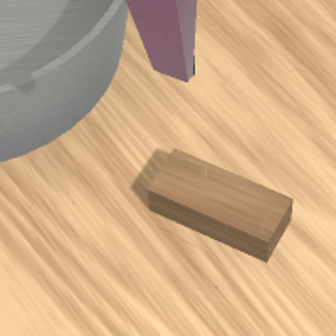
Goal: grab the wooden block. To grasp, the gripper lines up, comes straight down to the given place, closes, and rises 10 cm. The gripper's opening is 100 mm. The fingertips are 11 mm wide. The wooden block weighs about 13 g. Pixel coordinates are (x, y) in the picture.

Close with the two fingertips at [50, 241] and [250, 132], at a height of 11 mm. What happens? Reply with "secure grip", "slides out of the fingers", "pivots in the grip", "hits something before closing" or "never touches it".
slides out of the fingers
